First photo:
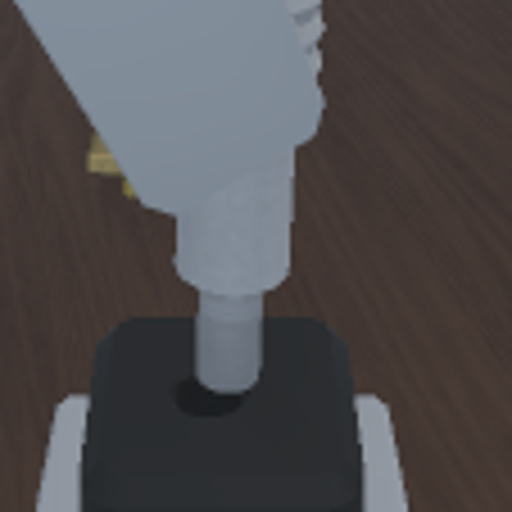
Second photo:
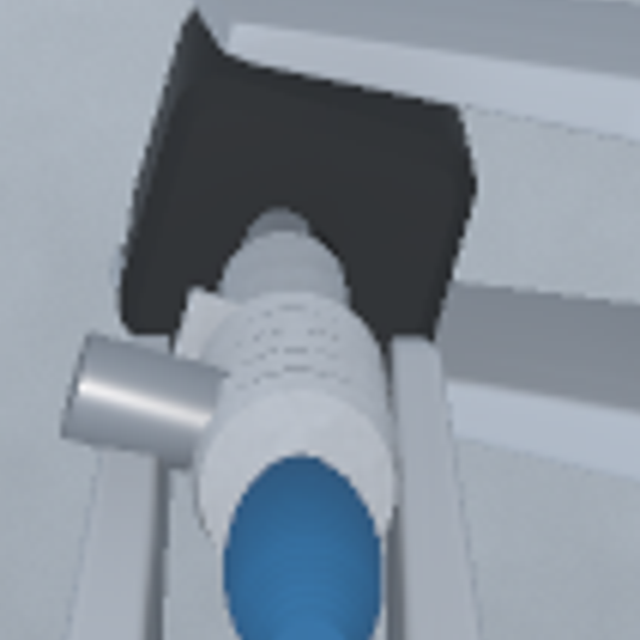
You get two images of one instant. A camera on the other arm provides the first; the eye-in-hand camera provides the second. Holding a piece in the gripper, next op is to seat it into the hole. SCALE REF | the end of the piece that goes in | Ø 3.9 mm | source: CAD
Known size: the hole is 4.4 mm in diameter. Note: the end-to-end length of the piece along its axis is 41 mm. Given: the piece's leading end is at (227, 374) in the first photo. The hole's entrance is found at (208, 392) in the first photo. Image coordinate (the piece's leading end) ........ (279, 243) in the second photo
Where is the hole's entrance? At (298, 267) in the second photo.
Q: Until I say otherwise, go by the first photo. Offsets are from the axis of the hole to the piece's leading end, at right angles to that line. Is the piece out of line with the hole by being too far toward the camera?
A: No
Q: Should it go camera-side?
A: Yes.
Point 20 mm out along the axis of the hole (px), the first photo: (208, 78)
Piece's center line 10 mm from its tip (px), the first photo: (233, 223)
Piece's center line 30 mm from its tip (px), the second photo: (299, 510)
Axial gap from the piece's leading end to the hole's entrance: 0 mm
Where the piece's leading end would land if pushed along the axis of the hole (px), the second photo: (279, 241)
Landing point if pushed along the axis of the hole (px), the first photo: (227, 378)
